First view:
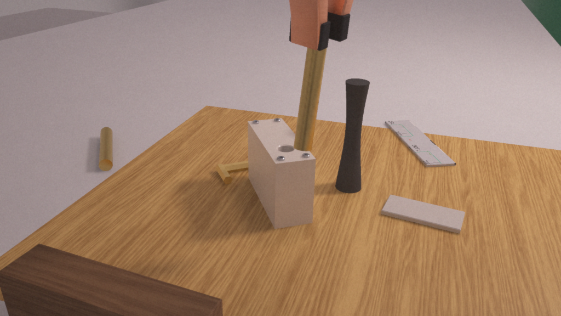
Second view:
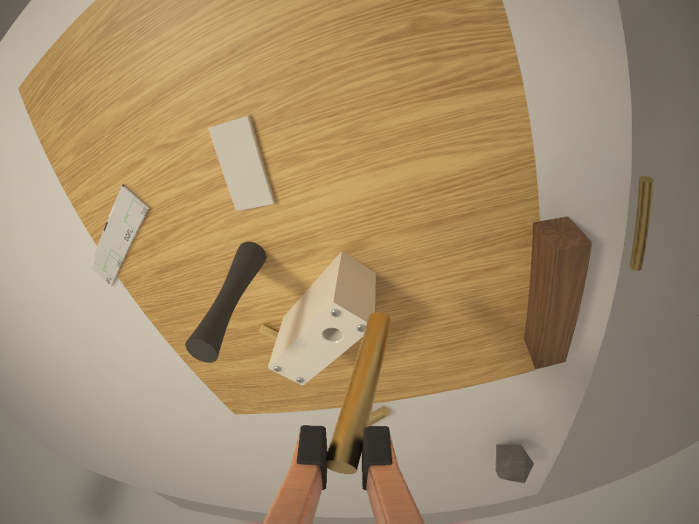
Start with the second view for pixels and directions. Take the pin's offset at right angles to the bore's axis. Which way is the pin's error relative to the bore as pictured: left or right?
Right

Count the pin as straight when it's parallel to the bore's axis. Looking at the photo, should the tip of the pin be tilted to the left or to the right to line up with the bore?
To the left.

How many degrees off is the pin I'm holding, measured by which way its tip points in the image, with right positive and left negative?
9°

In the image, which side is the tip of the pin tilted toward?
Right

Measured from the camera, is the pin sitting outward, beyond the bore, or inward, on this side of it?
Inward
